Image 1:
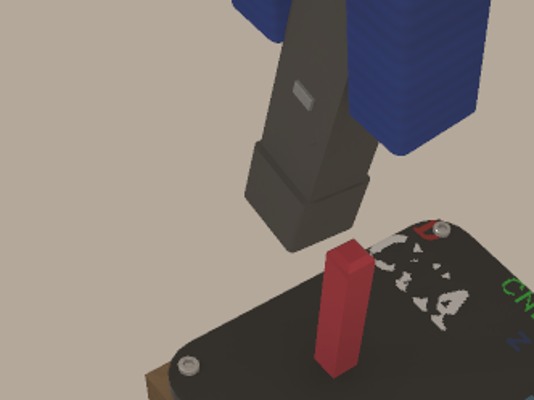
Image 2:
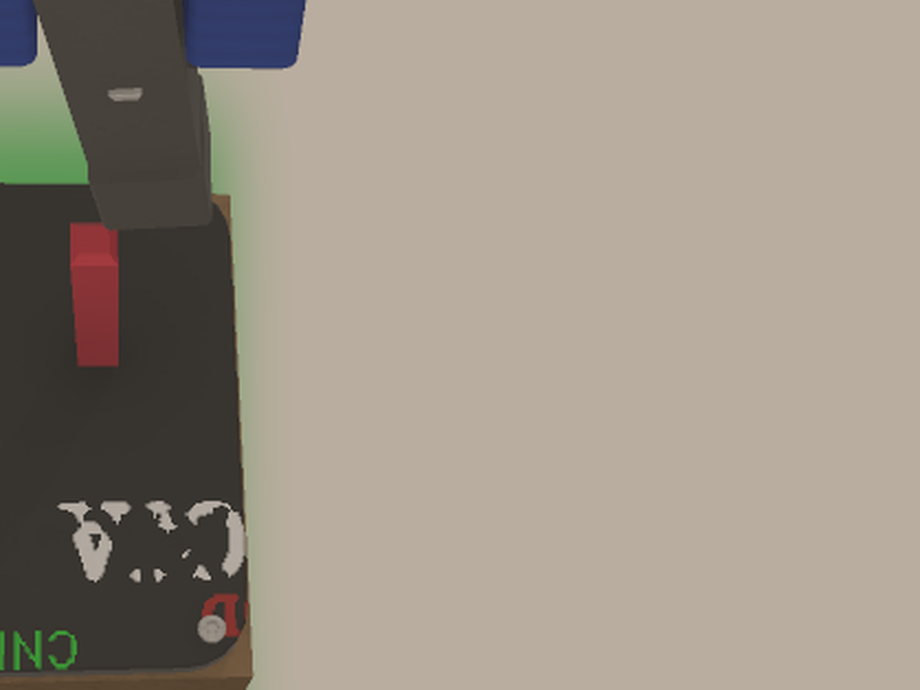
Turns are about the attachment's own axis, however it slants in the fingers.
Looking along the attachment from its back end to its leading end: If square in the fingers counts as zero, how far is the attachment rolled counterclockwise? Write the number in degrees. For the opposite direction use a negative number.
-1
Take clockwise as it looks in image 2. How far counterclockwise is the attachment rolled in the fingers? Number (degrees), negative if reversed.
-1
